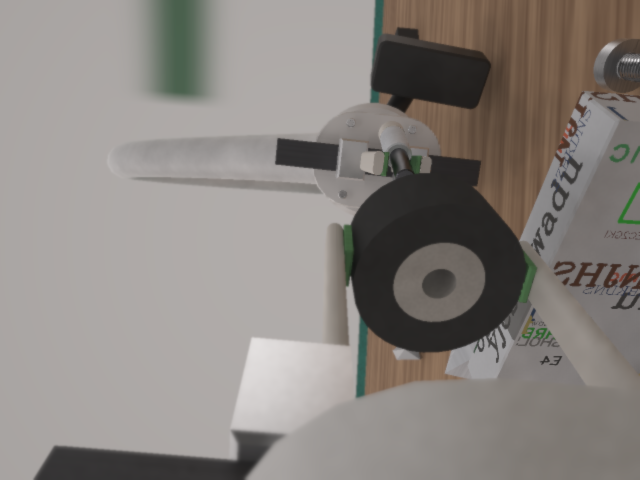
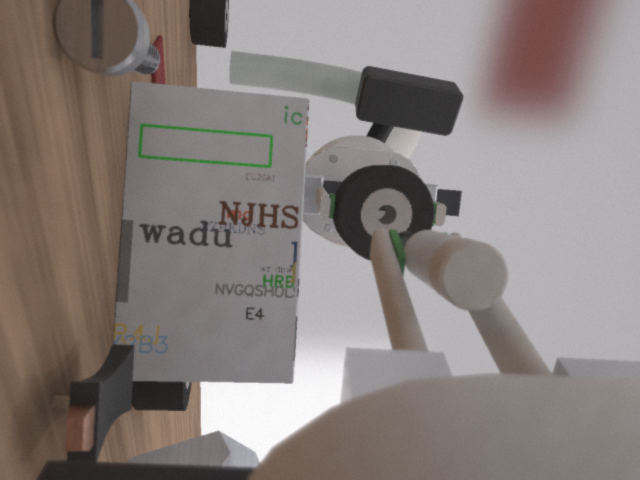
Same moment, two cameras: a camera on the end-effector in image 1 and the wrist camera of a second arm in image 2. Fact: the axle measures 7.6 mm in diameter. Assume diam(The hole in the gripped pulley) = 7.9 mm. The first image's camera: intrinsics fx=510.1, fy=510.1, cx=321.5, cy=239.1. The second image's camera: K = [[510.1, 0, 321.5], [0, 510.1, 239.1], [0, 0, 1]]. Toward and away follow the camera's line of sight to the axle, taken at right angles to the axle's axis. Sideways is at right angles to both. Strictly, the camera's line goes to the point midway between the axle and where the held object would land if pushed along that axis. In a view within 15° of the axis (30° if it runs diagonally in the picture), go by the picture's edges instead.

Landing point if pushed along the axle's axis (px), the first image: (396, 161)
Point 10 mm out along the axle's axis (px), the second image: (398, 241)
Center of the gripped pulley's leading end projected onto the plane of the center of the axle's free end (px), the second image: (423, 223)
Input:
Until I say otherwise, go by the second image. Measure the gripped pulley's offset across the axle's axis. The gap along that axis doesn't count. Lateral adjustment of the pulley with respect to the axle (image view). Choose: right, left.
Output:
Left
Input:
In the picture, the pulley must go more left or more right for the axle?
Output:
More left
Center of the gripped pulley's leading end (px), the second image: (386, 214)
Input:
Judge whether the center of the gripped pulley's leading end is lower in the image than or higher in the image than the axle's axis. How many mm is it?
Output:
Higher, 6 mm
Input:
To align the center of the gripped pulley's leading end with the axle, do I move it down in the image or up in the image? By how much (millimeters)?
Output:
Down, 6 mm
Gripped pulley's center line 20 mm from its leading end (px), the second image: (376, 210)
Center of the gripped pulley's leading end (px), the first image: (420, 242)
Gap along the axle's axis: 61 mm
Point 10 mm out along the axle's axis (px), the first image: (409, 189)
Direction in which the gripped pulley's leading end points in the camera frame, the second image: [0.09, 0.14, -0.99]
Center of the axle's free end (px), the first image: (405, 178)
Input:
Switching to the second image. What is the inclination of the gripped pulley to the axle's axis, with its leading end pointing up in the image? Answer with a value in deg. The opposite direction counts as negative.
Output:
-3
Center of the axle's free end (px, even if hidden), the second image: (405, 244)
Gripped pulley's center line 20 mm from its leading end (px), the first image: (438, 281)
